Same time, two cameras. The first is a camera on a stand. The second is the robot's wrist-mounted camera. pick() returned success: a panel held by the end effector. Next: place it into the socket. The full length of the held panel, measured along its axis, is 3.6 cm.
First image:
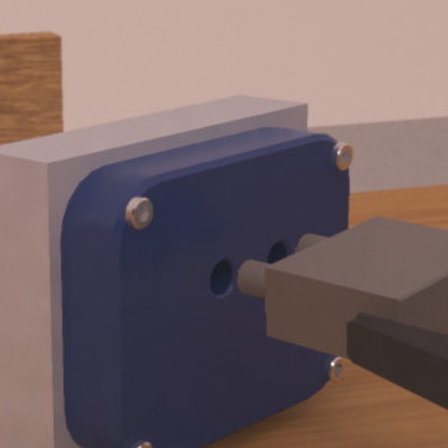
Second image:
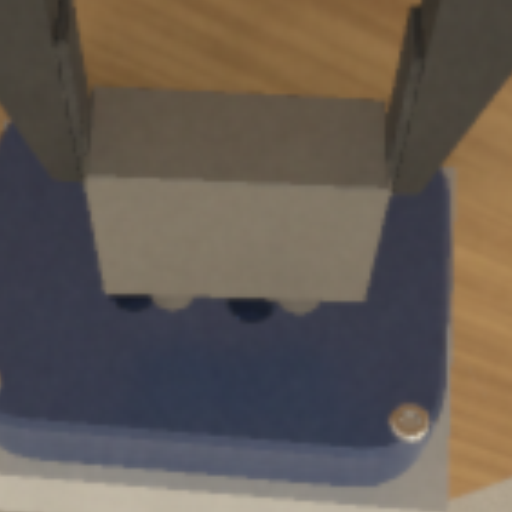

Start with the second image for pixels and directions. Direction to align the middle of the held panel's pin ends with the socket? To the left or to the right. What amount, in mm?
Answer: 6 mm left

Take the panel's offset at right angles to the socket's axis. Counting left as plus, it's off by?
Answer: -6 mm

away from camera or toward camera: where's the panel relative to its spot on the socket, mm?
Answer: toward camera, 6 mm

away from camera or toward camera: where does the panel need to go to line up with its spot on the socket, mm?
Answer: away from camera, 6 mm

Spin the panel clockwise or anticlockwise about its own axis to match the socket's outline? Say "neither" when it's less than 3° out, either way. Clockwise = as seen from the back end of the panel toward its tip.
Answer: clockwise

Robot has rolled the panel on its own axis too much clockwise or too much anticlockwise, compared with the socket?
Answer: anticlockwise

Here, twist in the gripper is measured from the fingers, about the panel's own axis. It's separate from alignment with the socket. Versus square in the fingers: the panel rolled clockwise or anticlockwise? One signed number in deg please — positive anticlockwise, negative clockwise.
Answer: 0

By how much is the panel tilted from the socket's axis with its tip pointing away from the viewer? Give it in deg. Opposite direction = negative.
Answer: 0

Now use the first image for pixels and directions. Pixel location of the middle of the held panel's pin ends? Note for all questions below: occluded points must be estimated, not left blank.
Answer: (275, 262)

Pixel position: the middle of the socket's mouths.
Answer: (251, 268)

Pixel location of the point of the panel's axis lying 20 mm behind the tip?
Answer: (368, 284)

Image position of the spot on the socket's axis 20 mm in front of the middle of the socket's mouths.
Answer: (339, 290)

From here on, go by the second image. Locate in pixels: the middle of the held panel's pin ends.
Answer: (235, 293)

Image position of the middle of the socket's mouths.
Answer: (193, 293)

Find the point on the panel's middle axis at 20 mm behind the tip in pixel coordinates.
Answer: (237, 216)

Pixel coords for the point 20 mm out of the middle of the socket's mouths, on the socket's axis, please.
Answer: (189, 222)

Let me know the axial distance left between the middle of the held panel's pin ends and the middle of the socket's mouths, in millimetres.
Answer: 10

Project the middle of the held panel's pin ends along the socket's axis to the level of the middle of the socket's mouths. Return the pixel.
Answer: (235, 327)

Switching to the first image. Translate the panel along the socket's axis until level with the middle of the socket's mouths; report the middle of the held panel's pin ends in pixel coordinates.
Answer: (230, 251)
